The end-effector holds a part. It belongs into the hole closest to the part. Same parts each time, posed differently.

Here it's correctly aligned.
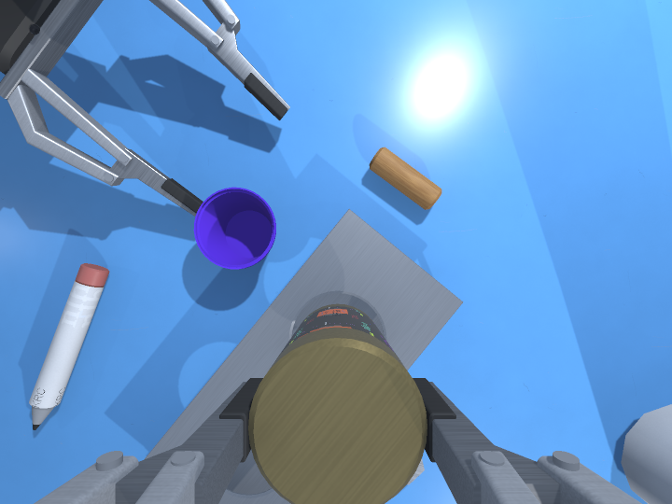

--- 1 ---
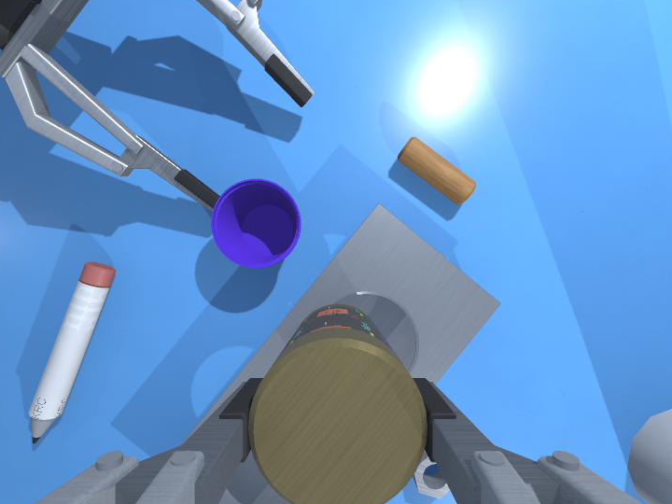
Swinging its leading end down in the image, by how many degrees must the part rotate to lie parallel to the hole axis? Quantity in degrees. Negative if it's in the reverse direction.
0
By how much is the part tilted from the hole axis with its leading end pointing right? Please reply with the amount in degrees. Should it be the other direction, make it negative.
1
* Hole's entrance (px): [366, 344]
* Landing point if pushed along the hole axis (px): [337, 345]
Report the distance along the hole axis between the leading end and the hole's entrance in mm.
Hard to tell when looking along the axis: probably 0 to 13 mm. A side view would settle it.

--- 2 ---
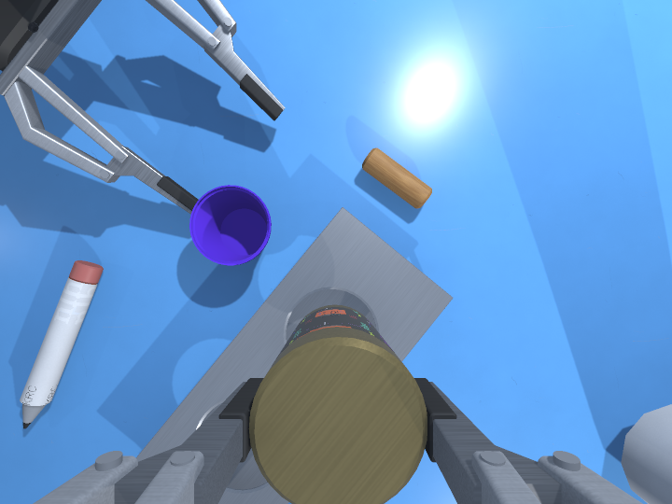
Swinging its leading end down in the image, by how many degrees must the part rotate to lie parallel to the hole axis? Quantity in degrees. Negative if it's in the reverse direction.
0
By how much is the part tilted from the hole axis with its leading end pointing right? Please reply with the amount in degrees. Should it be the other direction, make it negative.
0
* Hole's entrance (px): [331, 334]
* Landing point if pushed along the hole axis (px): [334, 339]
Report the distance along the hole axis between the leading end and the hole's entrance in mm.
Hard to tell when looking along the axis: probably 11 to 34 mm. A side view would settle it.

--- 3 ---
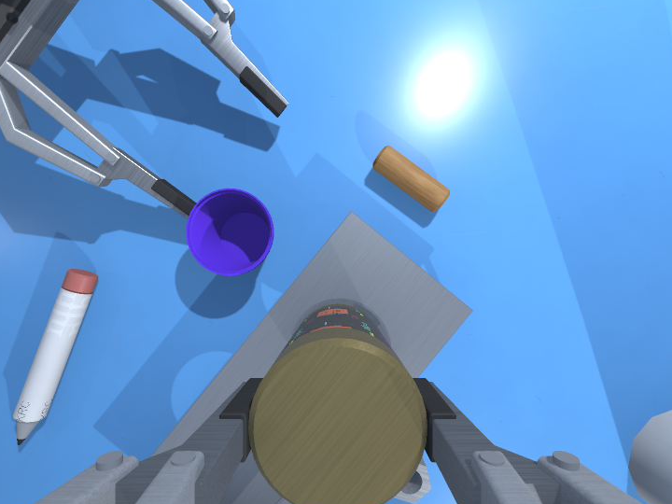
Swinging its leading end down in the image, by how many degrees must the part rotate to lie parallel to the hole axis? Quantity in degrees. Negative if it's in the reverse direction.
0
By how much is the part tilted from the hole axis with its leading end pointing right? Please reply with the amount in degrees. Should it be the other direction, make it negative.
0
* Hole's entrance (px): [339, 350]
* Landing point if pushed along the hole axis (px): [337, 344]
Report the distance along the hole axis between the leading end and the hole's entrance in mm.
Hard to tell when looking along the axis: probably 0 to 16 mm. A side view would settle it.

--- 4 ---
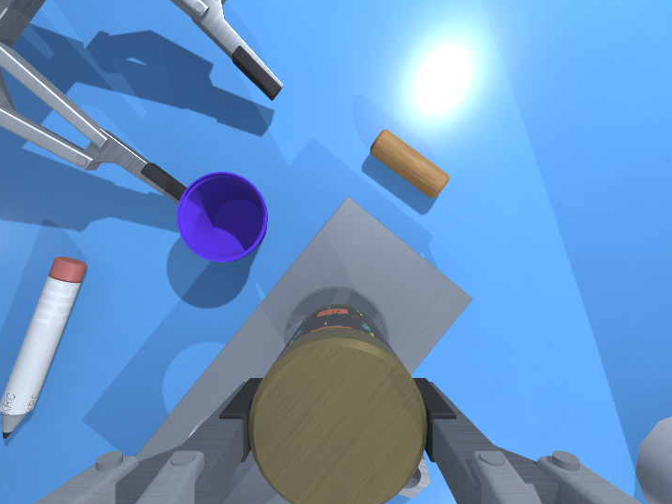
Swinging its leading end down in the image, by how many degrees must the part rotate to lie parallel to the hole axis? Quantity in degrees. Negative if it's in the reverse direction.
0
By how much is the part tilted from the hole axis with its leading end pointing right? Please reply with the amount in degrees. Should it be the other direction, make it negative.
0
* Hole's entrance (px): [335, 339]
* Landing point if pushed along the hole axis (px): [337, 346]
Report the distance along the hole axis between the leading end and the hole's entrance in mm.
Hard to tell when looking along the axis: probably 0 to 10 mm. A side view would settle it.

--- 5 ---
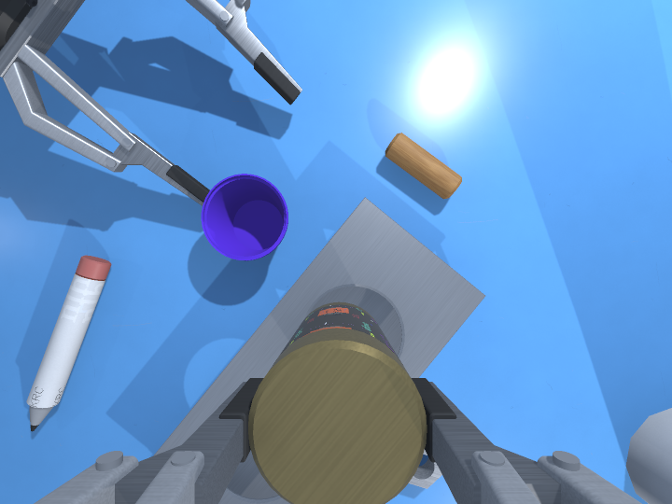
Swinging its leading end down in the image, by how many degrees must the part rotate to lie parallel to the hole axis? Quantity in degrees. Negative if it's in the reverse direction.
1
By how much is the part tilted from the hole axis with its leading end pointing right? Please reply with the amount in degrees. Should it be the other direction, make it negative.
1
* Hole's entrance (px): [353, 335]
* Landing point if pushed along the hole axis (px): [339, 341]
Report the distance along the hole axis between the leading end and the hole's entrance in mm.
Hard to tell when looking along the axis: probably 0 to 18 mm. A side view would settle it.

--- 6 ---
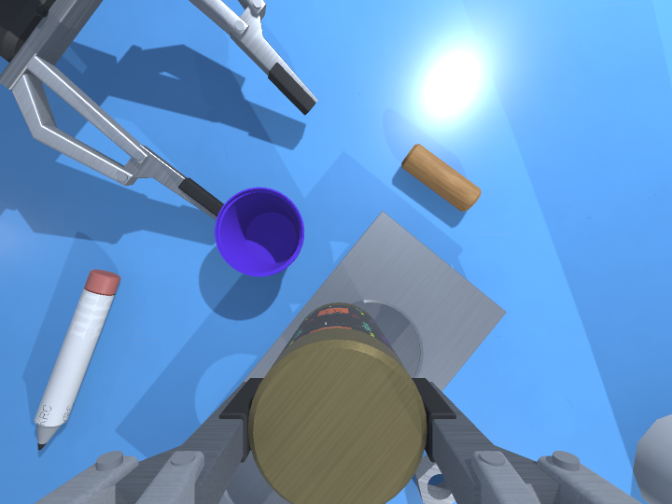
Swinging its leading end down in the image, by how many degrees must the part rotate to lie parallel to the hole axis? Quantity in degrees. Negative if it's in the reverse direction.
1
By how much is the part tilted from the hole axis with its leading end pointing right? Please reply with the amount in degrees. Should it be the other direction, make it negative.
0
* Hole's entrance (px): [370, 353]
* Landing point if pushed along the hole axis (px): [338, 344]
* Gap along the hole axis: 4.1 mm

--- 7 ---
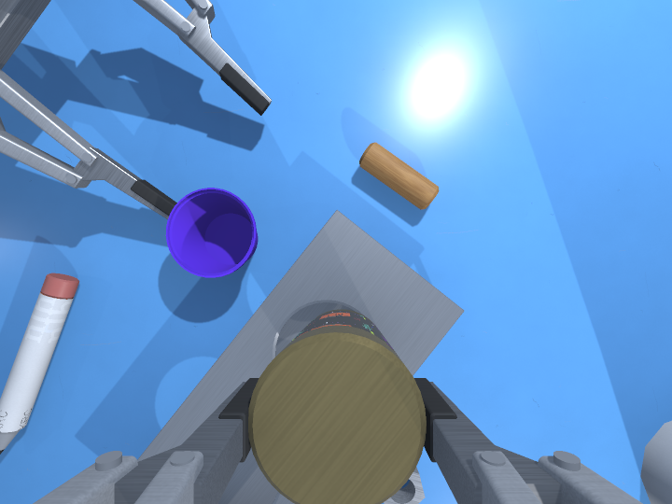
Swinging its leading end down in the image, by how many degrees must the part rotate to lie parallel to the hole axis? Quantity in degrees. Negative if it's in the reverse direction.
-2
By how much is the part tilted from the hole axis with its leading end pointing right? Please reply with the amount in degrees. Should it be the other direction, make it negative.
1
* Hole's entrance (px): [326, 353]
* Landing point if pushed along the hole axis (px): [341, 352]
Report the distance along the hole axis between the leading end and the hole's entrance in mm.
Hard to tell when looking along the axis: probably 0 to 9 mm. A side view would settle it.
